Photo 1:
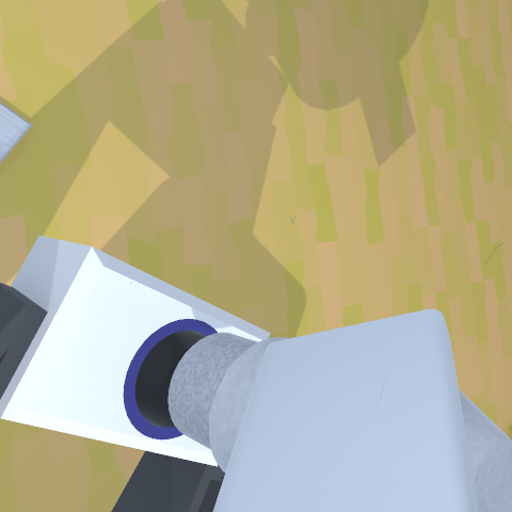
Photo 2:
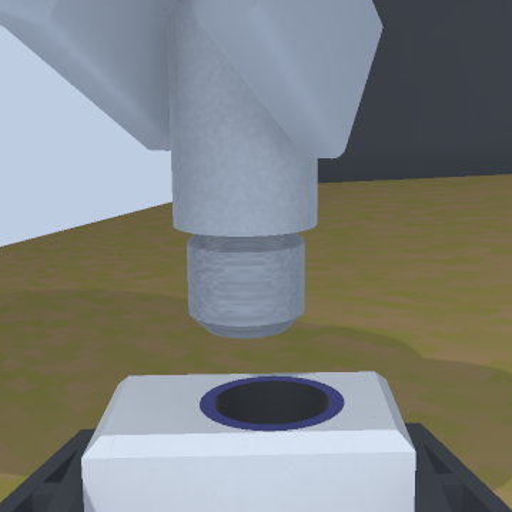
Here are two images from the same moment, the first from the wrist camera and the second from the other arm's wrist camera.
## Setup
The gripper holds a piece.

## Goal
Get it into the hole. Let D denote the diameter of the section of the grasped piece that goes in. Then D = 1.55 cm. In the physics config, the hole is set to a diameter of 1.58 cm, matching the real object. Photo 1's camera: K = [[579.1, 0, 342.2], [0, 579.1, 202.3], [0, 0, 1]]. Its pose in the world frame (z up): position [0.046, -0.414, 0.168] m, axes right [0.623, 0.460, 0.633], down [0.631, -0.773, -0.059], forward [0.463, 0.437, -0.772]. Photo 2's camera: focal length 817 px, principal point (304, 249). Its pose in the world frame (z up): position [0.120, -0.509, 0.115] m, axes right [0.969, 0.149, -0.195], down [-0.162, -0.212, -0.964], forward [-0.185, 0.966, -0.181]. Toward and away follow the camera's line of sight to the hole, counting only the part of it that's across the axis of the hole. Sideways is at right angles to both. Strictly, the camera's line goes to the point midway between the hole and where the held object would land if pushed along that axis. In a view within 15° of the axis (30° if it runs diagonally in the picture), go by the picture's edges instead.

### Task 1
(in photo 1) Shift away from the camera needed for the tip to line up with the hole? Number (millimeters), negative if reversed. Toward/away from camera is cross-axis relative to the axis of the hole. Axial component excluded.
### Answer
3.3
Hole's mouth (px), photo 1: (179, 378)
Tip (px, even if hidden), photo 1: (205, 381)
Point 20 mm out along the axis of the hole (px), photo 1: (258, 413)
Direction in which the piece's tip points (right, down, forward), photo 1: [-0.75, -0.05, 0.66]
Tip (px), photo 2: (247, 326)
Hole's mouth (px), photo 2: (272, 401)
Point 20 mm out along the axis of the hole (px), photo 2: (270, 257)
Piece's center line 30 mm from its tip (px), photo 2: (243, 99)
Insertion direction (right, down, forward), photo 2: [0.00, 0.98, 0.19]
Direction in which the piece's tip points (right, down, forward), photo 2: [0.00, 0.98, 0.19]
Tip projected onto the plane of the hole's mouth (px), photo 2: (248, 398)
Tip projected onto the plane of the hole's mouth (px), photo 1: (167, 365)
